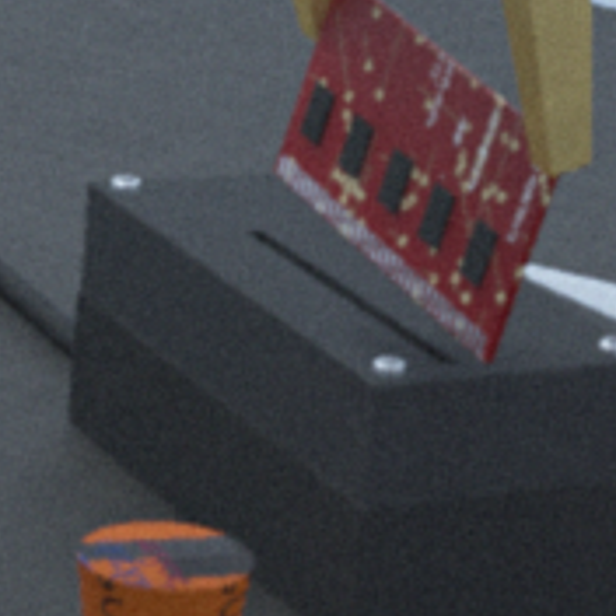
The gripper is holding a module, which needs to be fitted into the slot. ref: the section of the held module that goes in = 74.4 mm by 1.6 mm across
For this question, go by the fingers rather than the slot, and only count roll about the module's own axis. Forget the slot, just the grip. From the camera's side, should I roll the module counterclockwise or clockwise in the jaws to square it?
clockwise
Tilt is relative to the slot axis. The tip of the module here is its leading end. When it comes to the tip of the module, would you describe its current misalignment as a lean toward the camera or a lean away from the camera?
Away
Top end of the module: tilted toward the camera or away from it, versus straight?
Toward
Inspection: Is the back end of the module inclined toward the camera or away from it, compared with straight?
The back end is inclined 2° toward the camera.
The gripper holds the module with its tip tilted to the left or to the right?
The tip is tilted to the left.
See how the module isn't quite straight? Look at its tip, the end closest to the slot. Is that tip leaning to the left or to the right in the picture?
Left
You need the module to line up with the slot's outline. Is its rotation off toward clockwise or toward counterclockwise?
It's off toward counterclockwise.
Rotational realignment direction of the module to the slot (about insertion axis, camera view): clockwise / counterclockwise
clockwise
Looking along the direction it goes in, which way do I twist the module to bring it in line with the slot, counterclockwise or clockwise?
Twist it 2° clockwise.
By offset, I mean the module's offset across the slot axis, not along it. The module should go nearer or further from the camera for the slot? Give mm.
Further, 43 mm.
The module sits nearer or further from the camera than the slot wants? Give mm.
Nearer, 43 mm.
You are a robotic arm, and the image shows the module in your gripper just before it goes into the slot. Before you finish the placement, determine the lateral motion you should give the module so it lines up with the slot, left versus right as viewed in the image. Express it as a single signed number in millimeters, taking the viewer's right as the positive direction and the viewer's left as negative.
-5 mm
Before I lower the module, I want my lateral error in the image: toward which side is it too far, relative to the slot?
The right.
